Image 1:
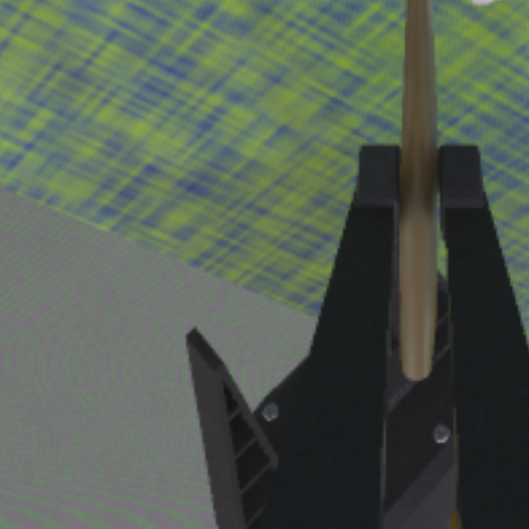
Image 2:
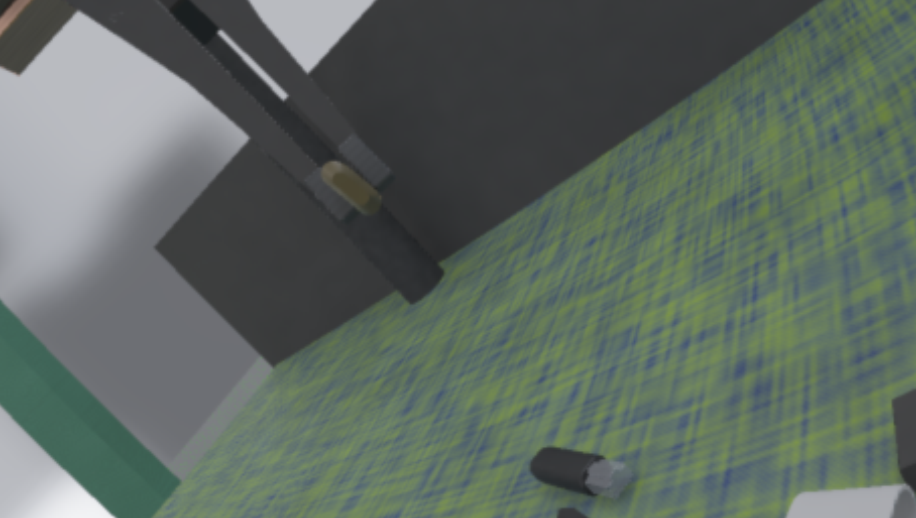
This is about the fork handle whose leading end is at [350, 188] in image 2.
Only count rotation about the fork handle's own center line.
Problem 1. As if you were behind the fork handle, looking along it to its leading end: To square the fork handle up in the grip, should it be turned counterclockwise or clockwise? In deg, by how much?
counterclockwise, 6.6°
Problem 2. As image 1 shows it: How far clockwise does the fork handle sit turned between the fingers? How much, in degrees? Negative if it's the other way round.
6.6
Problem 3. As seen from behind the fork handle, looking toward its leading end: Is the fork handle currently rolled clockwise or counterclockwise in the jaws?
clockwise
